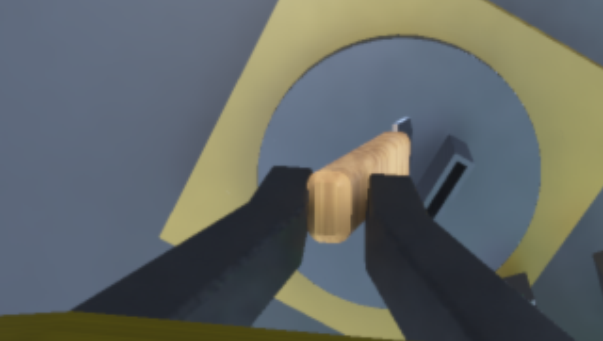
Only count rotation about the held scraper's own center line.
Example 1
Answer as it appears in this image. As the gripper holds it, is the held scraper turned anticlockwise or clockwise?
anticlockwise
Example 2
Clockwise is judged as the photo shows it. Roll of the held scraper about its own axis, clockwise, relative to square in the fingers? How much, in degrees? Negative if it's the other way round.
-4
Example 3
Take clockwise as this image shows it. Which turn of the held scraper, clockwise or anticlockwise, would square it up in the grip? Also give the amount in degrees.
4 degrees clockwise
